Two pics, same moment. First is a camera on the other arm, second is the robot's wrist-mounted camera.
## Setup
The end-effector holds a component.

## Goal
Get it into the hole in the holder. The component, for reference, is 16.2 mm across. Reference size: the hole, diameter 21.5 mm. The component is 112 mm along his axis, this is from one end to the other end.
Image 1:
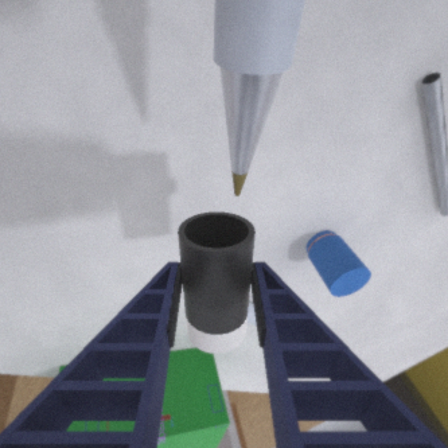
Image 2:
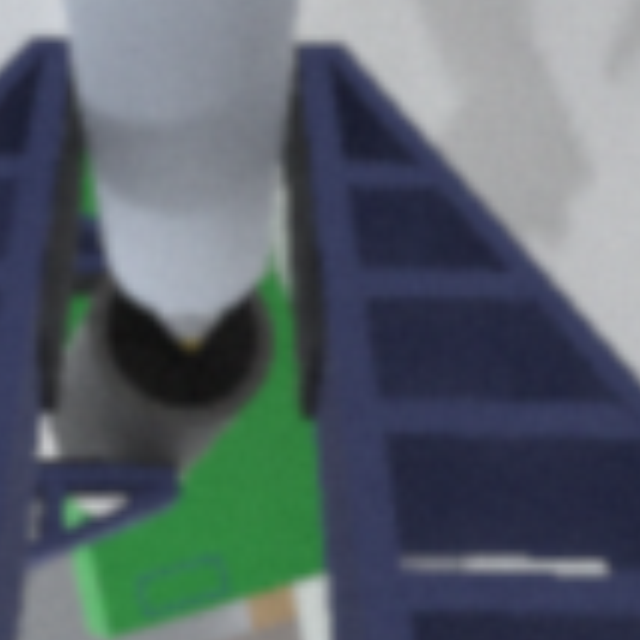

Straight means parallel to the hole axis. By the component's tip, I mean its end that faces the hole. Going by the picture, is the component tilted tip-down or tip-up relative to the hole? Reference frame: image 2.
tip-up
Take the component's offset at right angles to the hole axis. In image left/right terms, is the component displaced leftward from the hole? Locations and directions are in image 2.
Yes
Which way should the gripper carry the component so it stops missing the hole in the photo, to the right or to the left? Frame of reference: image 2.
It should carry it to the right.
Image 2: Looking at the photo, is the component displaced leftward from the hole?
Yes
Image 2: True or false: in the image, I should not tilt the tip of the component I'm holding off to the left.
False
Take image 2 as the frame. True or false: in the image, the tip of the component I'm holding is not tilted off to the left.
True
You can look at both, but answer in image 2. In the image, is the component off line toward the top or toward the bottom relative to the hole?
Toward the bottom
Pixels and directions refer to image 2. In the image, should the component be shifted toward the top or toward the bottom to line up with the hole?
Toward the top
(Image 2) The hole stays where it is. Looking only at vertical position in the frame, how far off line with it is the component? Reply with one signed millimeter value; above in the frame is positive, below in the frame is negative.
-6.3 mm
